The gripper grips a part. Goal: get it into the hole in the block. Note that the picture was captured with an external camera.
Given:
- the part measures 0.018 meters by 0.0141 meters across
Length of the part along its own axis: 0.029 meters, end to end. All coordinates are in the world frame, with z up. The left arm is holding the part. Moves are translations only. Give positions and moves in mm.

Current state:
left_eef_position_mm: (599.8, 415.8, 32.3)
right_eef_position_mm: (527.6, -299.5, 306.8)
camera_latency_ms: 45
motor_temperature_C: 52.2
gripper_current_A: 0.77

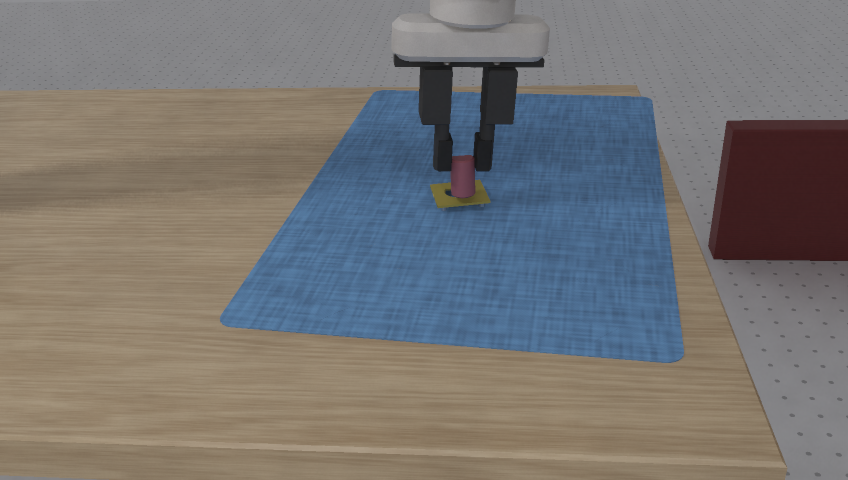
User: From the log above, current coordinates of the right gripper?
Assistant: (527.6, -299.5, 306.8)

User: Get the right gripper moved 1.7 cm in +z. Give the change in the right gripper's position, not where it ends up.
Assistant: (0.0, 0.0, 17.0)

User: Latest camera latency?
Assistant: 45 ms
